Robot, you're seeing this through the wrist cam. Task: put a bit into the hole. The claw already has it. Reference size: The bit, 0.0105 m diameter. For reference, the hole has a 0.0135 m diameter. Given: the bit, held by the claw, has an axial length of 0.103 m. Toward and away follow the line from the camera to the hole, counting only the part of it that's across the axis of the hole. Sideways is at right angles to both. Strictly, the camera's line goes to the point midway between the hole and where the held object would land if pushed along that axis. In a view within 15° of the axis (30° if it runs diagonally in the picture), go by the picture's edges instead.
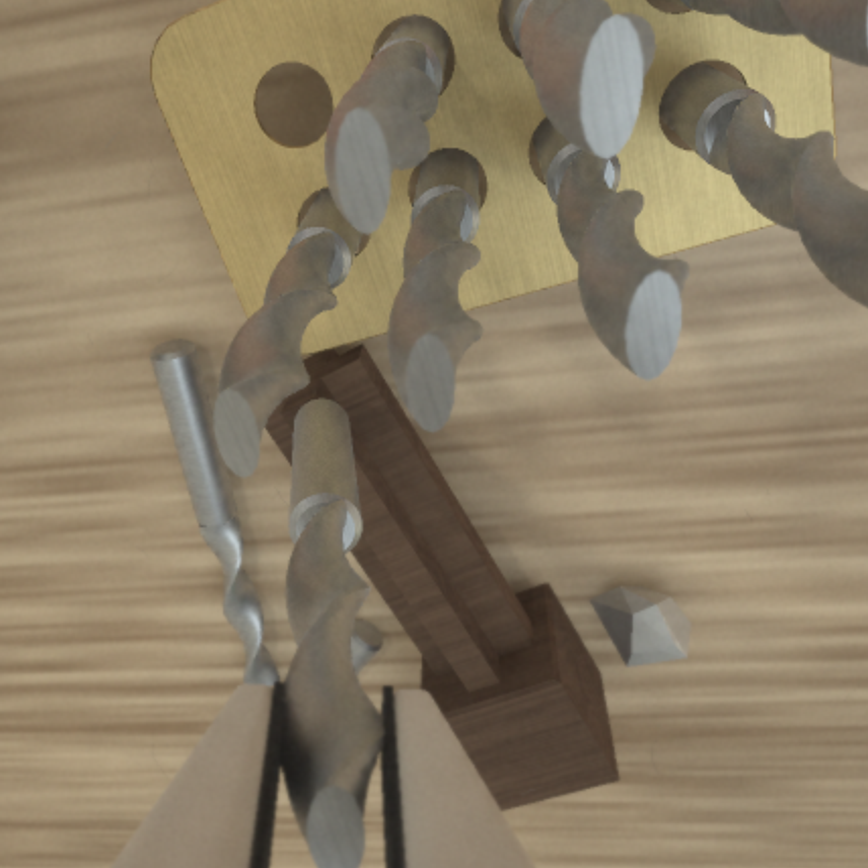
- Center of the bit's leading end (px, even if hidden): [321, 423]
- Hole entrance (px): [293, 106]
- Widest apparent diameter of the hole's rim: 87 px
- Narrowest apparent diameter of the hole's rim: 78 px
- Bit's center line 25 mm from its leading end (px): [323, 473]
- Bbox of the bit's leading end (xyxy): [299, 402, 343, 444]
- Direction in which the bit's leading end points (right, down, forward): [-0.02, -0.39, 0.92]
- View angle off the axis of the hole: 13°
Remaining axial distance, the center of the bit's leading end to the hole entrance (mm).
Can't tell exactly from nearly end-on: roughly 2 to 19 mm. A side view would help.
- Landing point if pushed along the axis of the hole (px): [328, 400]
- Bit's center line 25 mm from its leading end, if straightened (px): [300, 494]
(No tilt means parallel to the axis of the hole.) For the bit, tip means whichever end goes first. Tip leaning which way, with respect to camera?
Away from the camera.
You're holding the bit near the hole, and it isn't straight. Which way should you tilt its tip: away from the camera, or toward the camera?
toward
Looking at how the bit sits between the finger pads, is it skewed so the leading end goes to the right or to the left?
Left
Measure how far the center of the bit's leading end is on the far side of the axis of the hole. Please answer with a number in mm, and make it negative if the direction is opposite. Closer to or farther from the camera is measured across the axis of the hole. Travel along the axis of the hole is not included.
47
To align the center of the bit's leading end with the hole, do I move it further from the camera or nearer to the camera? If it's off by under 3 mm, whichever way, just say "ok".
Nearer
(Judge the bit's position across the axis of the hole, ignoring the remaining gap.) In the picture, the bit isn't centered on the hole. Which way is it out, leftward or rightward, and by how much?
Rightward, 29 mm
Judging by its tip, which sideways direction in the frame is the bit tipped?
Left
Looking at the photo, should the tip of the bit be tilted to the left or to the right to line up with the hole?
To the right.
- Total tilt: 13°
